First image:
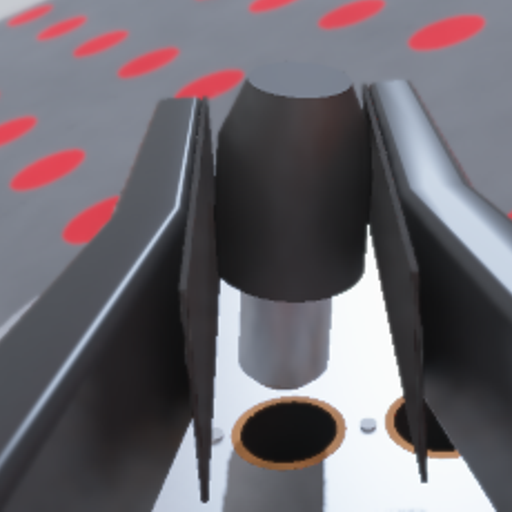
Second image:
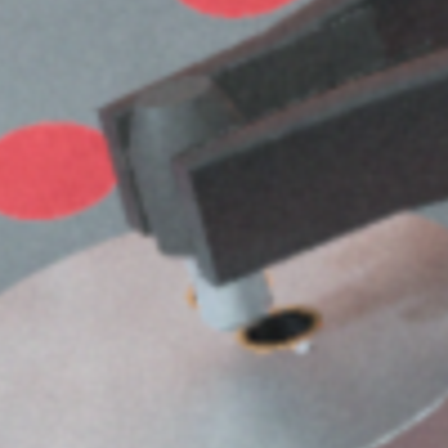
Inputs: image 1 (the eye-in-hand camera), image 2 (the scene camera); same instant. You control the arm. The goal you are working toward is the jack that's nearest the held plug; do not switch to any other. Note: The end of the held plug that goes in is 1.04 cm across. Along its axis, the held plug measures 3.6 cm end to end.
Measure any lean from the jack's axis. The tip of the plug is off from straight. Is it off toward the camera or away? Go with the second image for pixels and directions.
toward
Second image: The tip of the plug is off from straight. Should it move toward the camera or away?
away
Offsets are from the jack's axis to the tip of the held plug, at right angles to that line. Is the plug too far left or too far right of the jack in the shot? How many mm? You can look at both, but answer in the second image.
Left, 5 mm
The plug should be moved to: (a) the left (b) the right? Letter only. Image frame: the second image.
b
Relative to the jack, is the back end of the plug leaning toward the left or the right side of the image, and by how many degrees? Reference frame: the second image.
Toward the left side, 2.1 degrees
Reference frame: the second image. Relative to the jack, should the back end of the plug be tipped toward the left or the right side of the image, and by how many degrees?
Toward the right side, 2.1 degrees
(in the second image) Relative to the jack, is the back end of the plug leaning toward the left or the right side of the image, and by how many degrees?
Toward the left side, 2.1 degrees
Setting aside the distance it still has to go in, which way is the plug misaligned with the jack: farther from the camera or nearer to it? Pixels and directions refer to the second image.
Nearer
